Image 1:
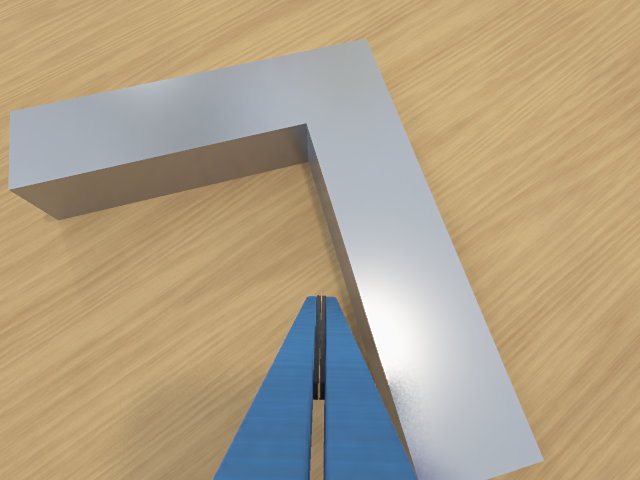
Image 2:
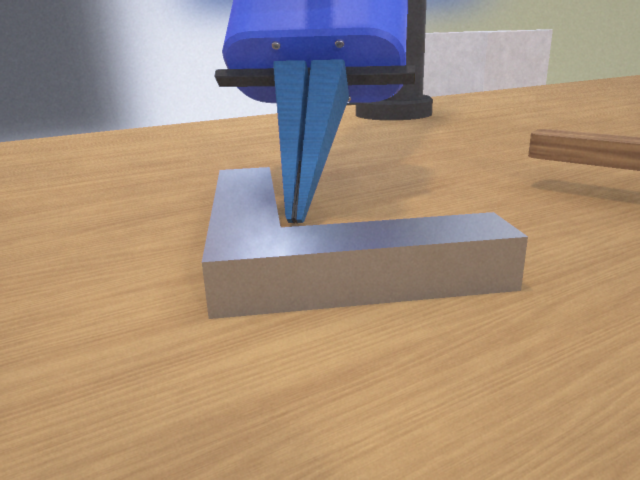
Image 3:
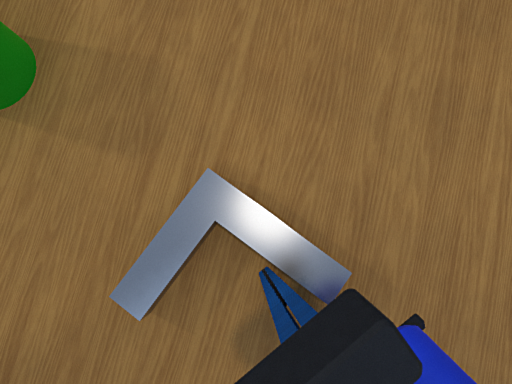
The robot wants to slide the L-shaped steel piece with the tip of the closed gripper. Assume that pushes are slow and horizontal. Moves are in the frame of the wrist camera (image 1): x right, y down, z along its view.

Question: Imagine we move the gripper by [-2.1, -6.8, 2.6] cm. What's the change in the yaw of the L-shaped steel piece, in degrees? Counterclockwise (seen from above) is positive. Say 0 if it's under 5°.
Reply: 0

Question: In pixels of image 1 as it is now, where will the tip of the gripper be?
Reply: [262, 102]

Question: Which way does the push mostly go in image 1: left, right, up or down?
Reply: up

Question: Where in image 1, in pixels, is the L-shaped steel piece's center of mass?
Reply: [292, 192]
